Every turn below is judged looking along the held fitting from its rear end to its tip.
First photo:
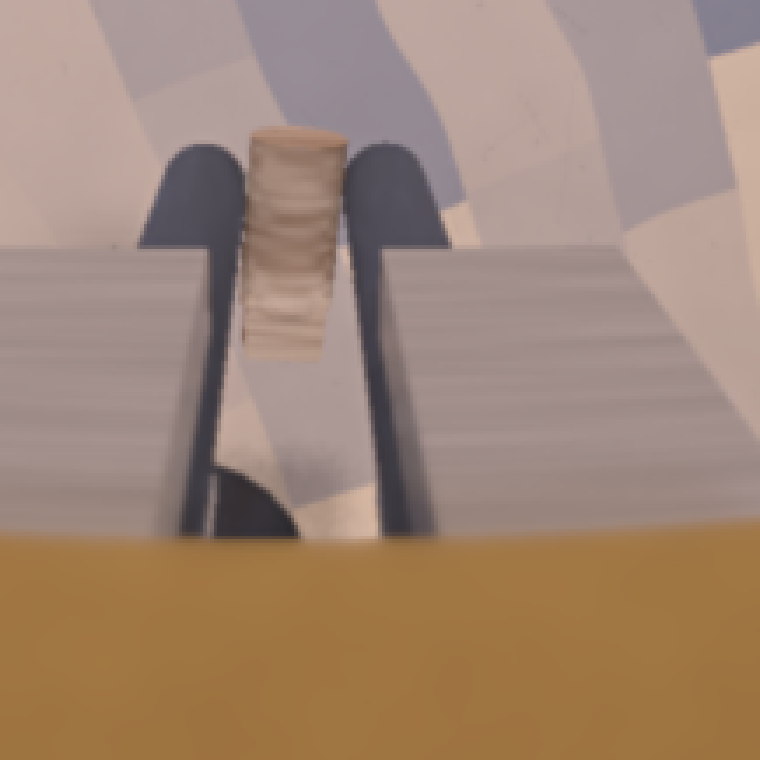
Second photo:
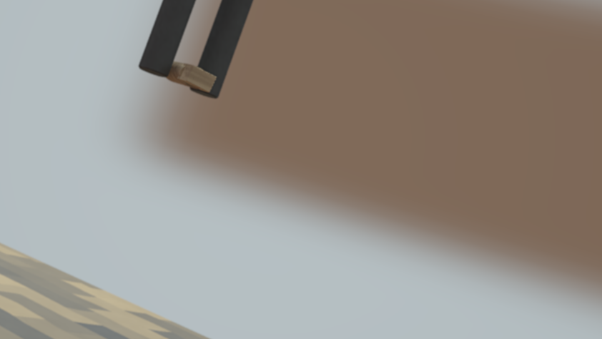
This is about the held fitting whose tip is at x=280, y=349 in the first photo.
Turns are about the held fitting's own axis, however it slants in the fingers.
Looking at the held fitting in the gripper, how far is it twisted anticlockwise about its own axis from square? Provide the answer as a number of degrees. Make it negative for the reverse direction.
3.5
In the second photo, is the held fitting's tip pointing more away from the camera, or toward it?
toward
